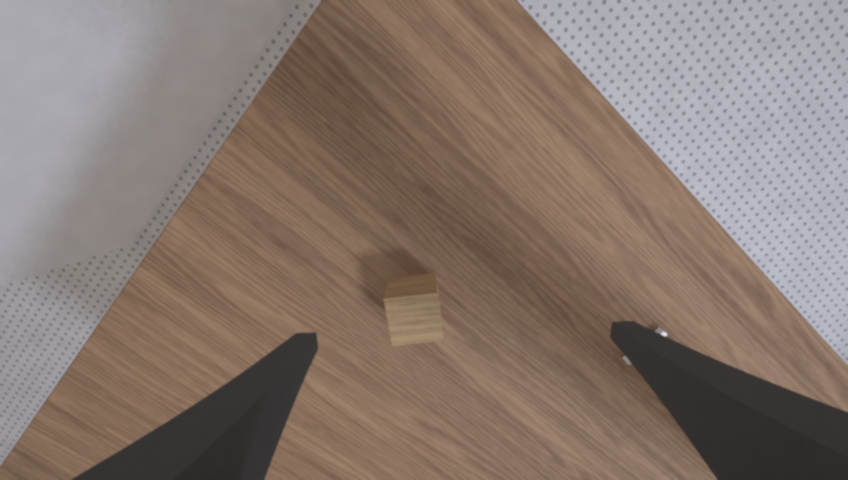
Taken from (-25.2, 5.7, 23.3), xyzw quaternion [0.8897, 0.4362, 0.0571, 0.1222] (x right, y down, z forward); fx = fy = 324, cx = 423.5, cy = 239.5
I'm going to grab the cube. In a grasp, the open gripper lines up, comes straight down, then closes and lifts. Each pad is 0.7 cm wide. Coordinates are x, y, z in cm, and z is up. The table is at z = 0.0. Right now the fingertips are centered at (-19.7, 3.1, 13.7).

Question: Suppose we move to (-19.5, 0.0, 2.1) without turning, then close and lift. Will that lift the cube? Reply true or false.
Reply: false

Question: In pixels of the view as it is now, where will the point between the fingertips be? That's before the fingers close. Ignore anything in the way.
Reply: (410, 269)
